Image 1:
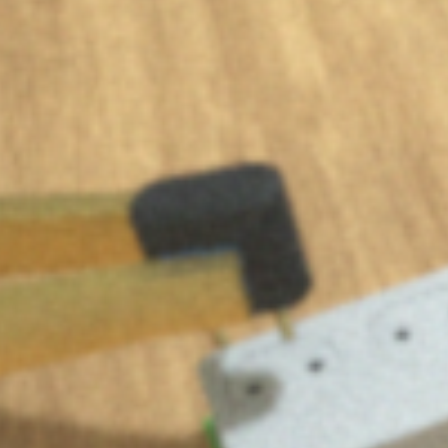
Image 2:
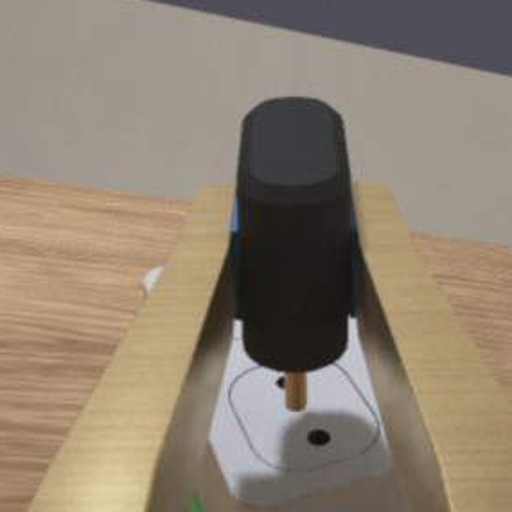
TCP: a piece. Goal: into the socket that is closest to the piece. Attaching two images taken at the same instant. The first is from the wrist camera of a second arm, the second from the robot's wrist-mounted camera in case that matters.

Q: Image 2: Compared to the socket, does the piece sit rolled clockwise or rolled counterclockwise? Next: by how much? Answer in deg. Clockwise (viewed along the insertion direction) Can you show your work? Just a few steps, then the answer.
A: Across its tip, its midline runs from (285, 372) to (305, 372)
Matched to the socket, that would run from (286, 375) to (305, 370)
So it's rolled about 21° clockwise
Answer: clockwise, 21 deg
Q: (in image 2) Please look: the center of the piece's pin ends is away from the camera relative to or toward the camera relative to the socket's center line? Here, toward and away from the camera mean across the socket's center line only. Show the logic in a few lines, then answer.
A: Image 2: tip at (295, 372), socket at (302, 408)
Image 1: tip at (256, 341), socket at (284, 377)
Let g be the gap along the axis, d the offset away from image 2's camera, and s the offset to the right in image 2
s ≈ -1.3 mm
In image 2 it looks 7.0 mm out along the axis: 0.77 g + 0.64 d = 7.0
In image 1 it looks -5.3 mm across the axis (right is positive): 0.98 d - 0.22 s = -5.3
Solving: g = 13.8 mm, d = -5.7 mm
Answer: toward
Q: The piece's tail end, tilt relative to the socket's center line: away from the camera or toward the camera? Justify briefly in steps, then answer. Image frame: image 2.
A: Tip at (295, 372)
50 mm back along its center line: (293, 156)
If it were straight, that would be at (292, 150)
The difference has a component of 6.4 px toward the camera
At about 2.19 px/mm, that's 6.4 / 2.19 = 2.9 mm
Its tail end leans asin(2.9 / 50) = 3° that way, so its tip points away from the camera
Answer: toward
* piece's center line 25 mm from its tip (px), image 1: (232, 274)
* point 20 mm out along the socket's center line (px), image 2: (301, 330)
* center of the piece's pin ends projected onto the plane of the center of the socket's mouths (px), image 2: (296, 427)
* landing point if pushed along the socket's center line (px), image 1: (265, 376)
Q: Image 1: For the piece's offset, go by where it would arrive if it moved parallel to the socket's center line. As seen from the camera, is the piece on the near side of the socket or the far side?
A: far
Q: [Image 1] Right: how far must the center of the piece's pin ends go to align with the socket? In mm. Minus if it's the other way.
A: 5.3
